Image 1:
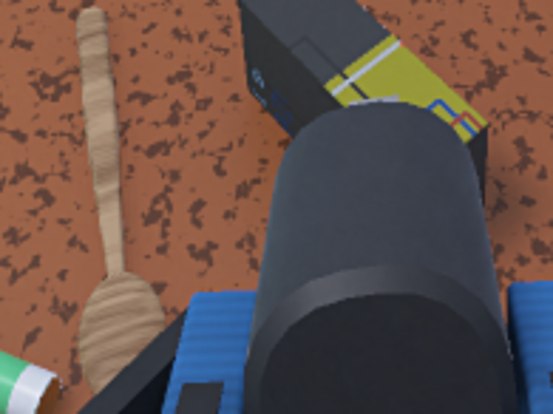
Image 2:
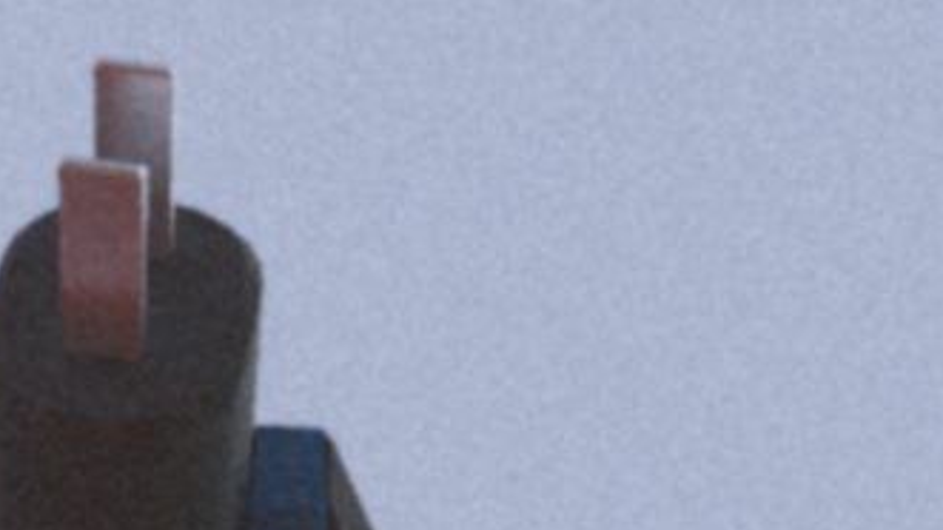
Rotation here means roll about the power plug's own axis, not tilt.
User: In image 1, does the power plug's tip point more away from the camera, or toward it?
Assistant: Away
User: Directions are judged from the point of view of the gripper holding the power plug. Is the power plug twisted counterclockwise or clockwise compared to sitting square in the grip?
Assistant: Counterclockwise
